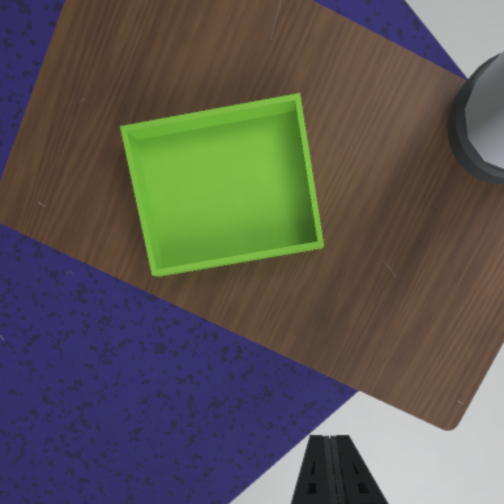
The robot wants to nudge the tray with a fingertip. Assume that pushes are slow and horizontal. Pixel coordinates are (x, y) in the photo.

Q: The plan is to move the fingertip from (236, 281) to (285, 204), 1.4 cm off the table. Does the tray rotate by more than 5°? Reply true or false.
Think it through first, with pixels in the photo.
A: In the photo, it goes mostly up.
The center of mass is at (227, 191).
The push's line passes right of the center of mass.
Pushing up, right of the center of mass, turns it counterclockwise.
Answer: true
